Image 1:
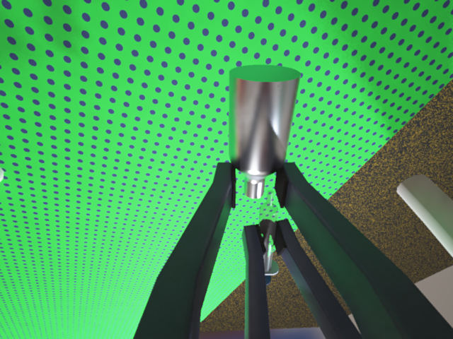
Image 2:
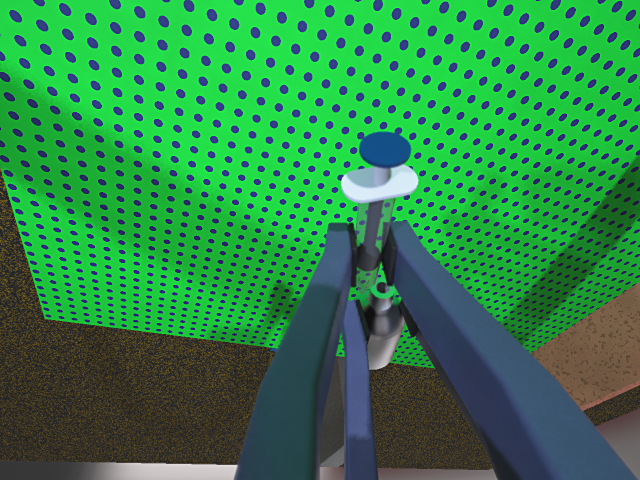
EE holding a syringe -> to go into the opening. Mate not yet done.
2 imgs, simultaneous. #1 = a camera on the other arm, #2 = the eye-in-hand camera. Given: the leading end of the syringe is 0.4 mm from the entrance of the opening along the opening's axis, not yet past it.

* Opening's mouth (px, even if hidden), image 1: (253, 191)
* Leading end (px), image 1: (270, 191)
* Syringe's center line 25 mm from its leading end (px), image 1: (268, 217)
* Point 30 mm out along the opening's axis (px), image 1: (251, 219)
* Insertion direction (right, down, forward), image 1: [0.00, -0.81, -0.59]
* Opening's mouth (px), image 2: (382, 287)
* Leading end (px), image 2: (361, 290)
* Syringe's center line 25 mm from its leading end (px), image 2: (365, 268)
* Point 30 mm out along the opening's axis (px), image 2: (389, 255)
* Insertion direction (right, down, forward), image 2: [0.03, 0.65, 0.76]
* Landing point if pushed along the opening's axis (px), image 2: (361, 290)
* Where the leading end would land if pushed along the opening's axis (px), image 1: (270, 191)
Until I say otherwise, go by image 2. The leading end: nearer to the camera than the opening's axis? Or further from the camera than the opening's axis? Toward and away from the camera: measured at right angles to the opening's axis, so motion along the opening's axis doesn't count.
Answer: Nearer
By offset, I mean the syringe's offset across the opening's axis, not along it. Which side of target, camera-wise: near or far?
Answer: Near.
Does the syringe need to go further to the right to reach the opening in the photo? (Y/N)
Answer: Y
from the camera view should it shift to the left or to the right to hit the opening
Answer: to the right
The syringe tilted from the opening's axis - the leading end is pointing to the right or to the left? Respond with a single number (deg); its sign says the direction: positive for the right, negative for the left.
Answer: -1.3
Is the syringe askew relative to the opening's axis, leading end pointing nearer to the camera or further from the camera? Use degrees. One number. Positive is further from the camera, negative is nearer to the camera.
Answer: 5.2
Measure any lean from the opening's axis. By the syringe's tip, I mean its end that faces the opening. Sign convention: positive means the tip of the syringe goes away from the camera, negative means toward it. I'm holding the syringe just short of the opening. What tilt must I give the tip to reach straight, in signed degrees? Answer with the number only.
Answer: -5.2
